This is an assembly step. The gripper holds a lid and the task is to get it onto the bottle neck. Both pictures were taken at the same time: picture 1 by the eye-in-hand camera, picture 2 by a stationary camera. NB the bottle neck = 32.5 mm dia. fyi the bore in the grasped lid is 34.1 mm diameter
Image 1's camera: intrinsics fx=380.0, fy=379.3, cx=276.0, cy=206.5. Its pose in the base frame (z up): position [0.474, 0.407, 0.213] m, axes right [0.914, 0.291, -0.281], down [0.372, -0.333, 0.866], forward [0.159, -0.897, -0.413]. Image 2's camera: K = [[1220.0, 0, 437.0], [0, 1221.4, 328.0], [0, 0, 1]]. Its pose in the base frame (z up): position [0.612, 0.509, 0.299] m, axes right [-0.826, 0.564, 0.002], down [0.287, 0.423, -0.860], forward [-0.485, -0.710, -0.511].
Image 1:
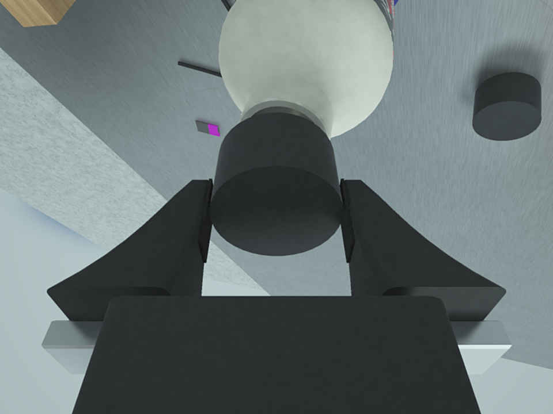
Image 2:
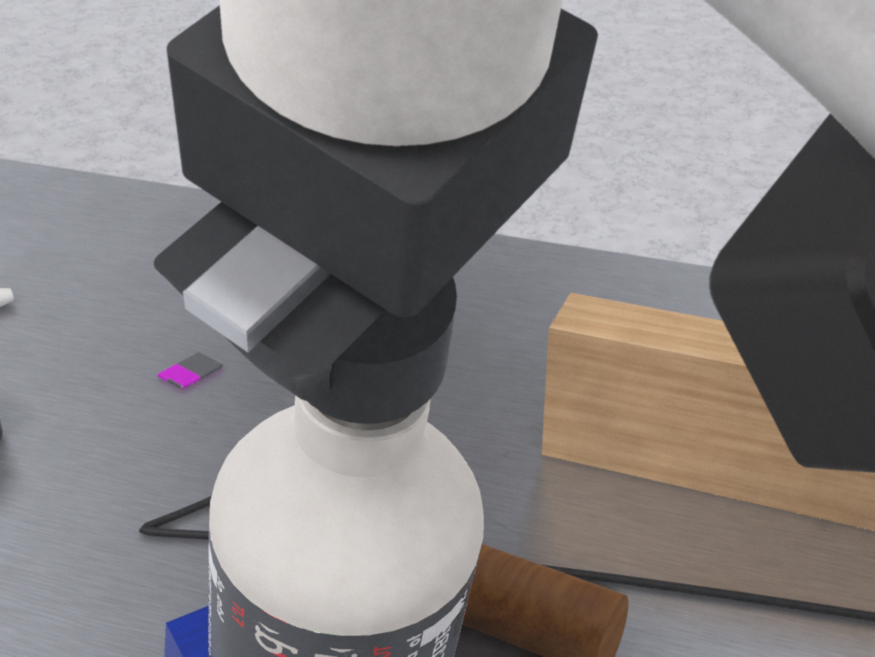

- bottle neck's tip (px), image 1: [282, 138]
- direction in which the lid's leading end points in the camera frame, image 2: [-0.08, 0.58, 0.81]
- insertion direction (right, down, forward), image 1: [0.19, -0.76, 0.61]
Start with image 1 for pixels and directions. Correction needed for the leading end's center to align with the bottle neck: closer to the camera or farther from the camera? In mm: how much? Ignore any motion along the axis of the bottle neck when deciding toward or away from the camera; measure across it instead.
closer, 0.5 mm
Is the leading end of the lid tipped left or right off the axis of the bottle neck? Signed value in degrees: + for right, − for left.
-10.0
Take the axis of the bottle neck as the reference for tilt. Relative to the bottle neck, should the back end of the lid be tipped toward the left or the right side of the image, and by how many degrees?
Toward the left side, 10.0 degrees
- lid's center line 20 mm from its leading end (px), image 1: [276, 205]
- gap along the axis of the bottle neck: 11.0 mm
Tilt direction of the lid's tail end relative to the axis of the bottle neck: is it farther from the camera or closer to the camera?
closer
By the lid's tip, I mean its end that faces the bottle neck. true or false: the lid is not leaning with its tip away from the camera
false
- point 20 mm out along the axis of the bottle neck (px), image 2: [371, 328]
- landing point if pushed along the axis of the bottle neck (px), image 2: [362, 387]
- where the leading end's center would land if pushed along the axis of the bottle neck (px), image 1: [282, 139]
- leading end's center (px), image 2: [366, 355]
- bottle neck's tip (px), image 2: [364, 389]
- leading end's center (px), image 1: [276, 161]
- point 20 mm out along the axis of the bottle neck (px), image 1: [270, 180]
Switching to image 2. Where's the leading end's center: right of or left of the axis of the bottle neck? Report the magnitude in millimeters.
left, 0.5 mm
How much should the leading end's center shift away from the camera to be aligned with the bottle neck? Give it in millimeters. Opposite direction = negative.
-0.3
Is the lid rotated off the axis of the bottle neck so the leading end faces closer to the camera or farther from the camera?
farther
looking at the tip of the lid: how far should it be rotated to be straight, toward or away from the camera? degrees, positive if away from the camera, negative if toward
-12.0°
